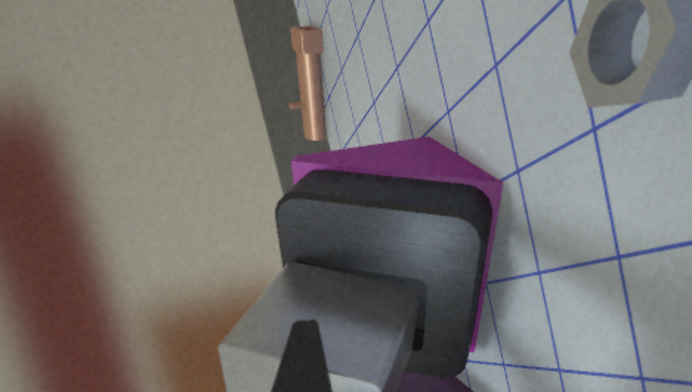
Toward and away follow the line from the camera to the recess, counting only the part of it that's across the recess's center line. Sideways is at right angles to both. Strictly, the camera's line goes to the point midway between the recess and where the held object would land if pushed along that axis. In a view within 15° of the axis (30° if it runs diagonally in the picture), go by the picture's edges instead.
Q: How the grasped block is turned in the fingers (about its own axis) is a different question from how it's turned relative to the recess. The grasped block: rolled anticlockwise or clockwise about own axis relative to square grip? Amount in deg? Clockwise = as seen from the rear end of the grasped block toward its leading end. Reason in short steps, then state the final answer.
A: Across its leading end, its midline runs from (289, 295) to (414, 325)
Square in the fingers, that would run from (289, 299) to (414, 321)
So it's rolled about 4° clockwise
=> 4° clockwise
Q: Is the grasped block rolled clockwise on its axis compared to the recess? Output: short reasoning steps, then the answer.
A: Across its leading end, its midline runs from (289, 295) to (414, 325)
Matched to the recess, that would run from (289, 299) to (414, 321)
So it's rolled about 4° clockwise
=> yes
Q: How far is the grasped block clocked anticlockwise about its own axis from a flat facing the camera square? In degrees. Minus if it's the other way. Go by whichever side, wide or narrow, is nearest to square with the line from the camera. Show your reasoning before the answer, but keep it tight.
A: Across its leading end, its midline runs from (289, 295) to (414, 325)
Square to the camera, that would run from (292, 277) to (407, 342)
So it's rolled about 21° anticlockwise
=> 21
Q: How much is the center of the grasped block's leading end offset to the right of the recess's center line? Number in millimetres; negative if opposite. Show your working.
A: Leading end at (350, 310), recess at (358, 307)
Gap along the axis ≈ 2.9 mm
Pushed straight in, it lands at (352, 306)
Its miss has a component of 5.9 px to the left
Scale that way ≈ 2.37 px/mm
Offset = 5.9 / 2.37 = 2.5 mm
=> -2.5
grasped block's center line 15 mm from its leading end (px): (338, 331)
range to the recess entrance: 20.6 cm
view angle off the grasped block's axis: 41°
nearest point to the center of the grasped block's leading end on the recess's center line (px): (356, 311)
